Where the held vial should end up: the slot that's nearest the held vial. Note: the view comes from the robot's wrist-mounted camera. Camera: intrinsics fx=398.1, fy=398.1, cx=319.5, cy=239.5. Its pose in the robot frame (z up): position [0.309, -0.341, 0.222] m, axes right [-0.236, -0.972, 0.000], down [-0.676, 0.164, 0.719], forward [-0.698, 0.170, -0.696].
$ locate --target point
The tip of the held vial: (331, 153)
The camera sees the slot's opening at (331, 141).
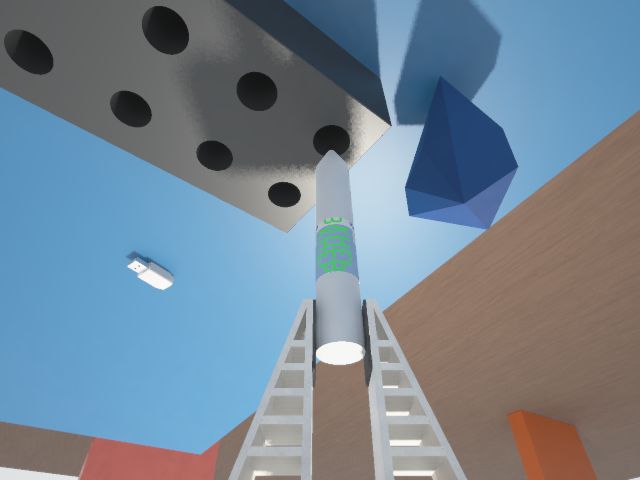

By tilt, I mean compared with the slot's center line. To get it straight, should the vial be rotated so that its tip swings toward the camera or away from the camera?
Away from the camera
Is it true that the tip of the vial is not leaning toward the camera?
No
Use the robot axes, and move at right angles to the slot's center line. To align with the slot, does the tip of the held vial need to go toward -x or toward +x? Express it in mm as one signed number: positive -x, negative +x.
-2.2
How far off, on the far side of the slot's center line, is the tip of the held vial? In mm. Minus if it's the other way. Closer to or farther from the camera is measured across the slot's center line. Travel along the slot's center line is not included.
2.3
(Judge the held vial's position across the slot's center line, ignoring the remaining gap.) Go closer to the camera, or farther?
Closer.
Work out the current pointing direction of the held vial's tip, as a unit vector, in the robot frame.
[0.03, 0.00, -1.00]
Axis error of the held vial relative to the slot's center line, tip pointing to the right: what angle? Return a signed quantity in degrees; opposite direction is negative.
0
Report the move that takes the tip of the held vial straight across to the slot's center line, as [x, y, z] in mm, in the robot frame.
[2.2, -0.7, 0.0]
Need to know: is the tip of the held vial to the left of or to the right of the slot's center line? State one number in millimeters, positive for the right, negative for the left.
-0.3
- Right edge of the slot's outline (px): (350, 140)
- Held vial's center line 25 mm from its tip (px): (332, 186)
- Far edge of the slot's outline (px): (332, 157)
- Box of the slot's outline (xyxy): [312, 124, 350, 157]
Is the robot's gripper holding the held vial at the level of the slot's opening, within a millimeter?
No
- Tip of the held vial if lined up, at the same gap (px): (331, 149)
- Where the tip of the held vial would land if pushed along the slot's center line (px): (331, 145)
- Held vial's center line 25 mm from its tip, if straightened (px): (332, 185)
